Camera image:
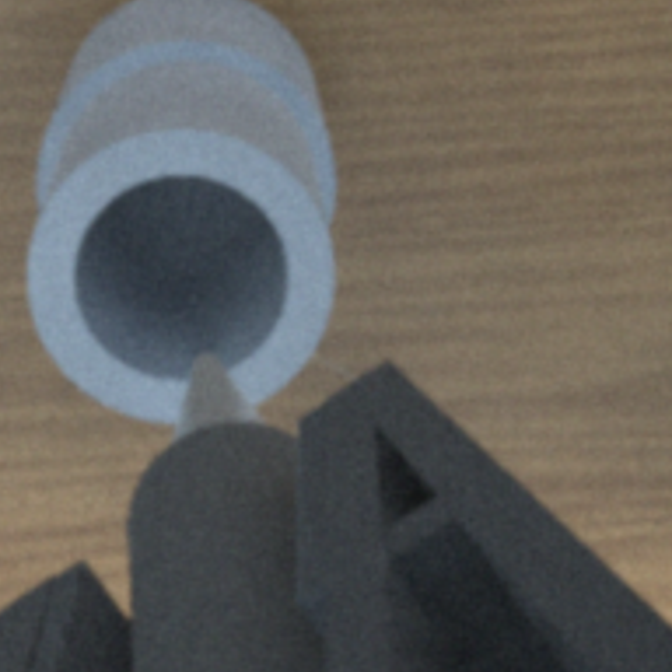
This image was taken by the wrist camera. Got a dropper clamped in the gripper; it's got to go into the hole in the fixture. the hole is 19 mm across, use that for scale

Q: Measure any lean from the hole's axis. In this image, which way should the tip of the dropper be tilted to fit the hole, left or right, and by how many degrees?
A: Right, 4 degrees
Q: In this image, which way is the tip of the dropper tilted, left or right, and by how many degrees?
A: Left, 4 degrees
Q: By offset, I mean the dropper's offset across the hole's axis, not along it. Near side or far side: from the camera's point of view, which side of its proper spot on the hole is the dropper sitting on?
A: Far side
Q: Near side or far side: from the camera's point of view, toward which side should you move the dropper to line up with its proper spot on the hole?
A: Near side
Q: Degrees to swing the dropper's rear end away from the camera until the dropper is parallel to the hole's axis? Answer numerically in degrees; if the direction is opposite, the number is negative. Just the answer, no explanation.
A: 1
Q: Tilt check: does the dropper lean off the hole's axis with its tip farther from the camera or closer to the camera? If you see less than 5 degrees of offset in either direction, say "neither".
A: neither
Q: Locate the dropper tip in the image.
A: [206, 366]
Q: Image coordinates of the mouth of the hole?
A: [181, 278]
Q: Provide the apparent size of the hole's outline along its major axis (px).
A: 215 px
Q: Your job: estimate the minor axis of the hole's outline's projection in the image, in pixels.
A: 205 px
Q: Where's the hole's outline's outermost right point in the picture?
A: [288, 281]
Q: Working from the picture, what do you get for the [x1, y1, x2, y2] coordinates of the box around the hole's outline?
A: [73, 174, 288, 380]
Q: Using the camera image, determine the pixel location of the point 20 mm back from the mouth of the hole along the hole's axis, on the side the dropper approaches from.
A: [177, 354]
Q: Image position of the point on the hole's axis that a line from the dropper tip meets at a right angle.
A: [179, 321]
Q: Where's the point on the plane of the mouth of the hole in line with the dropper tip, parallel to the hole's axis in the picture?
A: [207, 320]
